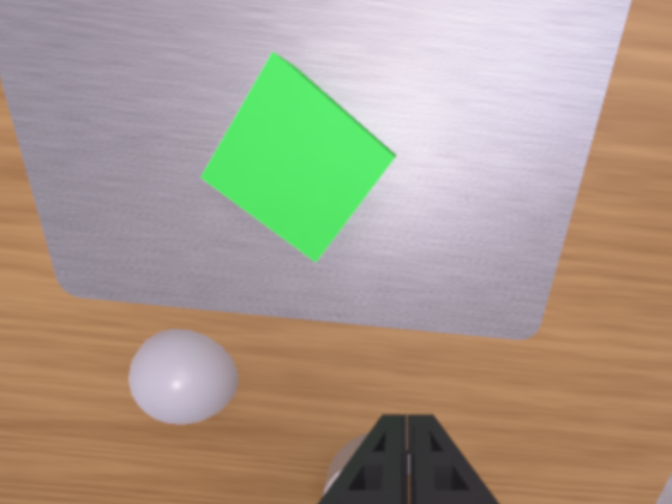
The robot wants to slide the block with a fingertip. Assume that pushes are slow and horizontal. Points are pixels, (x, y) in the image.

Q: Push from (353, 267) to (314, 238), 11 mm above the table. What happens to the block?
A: It slides, and turns clockwise by about 25° (seen from above).
